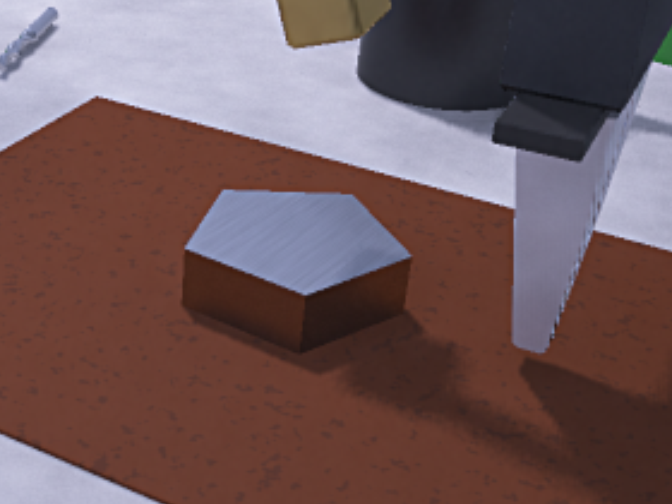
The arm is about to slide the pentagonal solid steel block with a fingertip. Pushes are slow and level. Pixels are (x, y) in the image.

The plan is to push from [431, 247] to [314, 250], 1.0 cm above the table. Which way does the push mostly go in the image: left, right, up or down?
left

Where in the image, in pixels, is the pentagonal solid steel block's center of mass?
[291, 263]

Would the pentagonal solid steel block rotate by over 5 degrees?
Yes.
